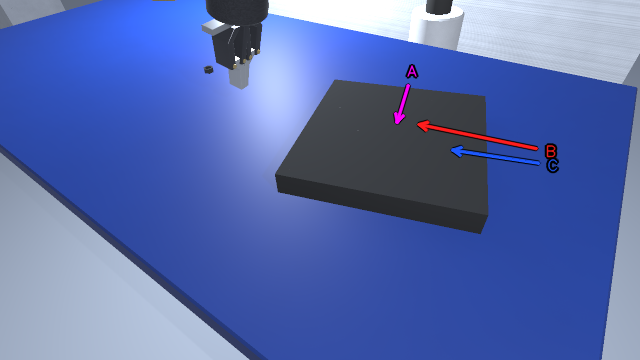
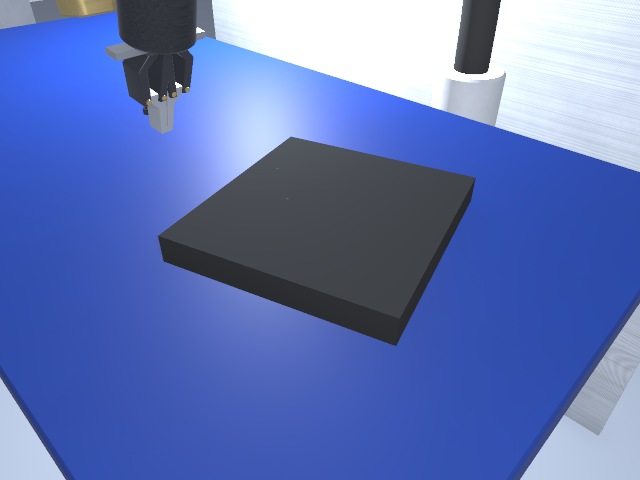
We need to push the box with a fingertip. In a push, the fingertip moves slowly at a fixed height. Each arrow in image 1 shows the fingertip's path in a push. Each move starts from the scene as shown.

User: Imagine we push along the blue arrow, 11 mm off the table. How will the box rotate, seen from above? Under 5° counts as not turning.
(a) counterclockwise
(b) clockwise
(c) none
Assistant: c

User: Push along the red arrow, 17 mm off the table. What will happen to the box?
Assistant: It slides, and turns counterclockwise by about 15° (seen from above).
